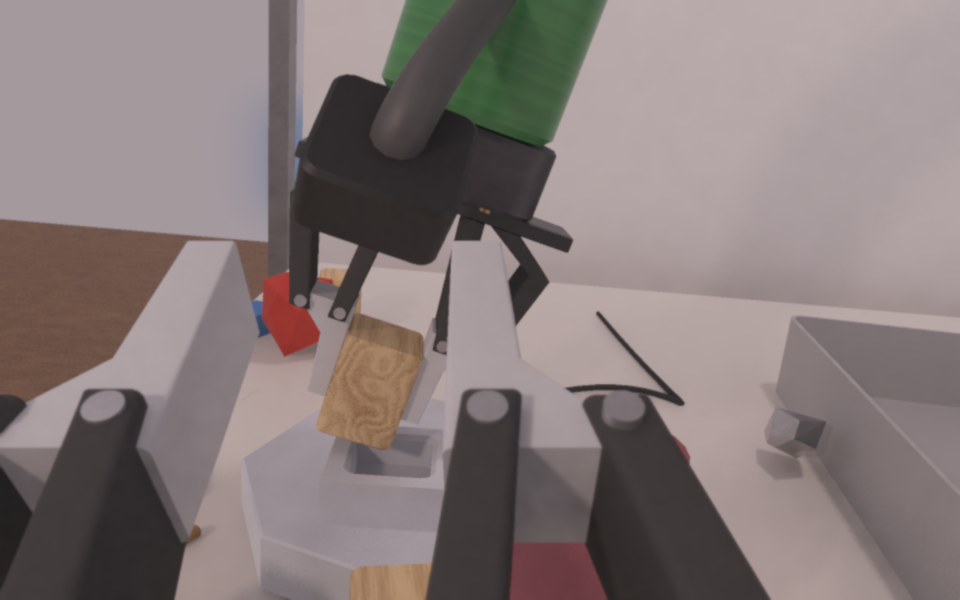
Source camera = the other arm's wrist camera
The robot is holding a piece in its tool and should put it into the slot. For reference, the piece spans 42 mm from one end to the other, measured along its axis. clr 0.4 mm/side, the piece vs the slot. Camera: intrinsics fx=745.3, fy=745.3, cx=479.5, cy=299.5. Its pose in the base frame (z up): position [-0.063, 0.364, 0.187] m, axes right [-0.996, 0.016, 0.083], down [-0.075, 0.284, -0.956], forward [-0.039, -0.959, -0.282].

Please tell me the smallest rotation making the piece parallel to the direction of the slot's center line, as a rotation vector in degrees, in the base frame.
[-1, 16, 0]
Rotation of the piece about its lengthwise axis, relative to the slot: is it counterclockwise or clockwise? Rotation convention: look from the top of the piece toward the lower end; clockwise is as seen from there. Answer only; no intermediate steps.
counterclockwise
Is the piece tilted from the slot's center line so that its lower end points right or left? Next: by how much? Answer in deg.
left, 16°
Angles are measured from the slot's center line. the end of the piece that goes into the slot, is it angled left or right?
left
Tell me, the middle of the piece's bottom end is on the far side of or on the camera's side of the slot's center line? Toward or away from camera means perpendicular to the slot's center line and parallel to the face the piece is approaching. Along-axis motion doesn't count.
far side
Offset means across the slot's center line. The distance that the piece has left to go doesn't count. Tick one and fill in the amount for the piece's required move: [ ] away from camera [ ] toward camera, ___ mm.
Toward camera, 11 mm
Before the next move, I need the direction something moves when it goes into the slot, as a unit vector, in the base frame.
[0.00, 0.00, -1.00]
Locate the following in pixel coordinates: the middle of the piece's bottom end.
(355, 424)
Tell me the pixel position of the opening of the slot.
(392, 453)
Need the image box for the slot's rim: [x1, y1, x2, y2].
[347, 433, 433, 476]
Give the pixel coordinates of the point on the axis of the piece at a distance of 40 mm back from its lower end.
(386, 337)
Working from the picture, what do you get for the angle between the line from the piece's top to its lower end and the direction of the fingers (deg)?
0°
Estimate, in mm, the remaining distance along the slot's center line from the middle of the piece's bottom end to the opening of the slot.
7 mm
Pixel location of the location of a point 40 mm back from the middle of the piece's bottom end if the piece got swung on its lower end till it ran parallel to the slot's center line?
(359, 332)
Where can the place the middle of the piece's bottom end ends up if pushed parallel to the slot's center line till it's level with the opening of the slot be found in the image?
(354, 439)
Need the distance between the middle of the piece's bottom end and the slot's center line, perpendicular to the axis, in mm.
19 mm
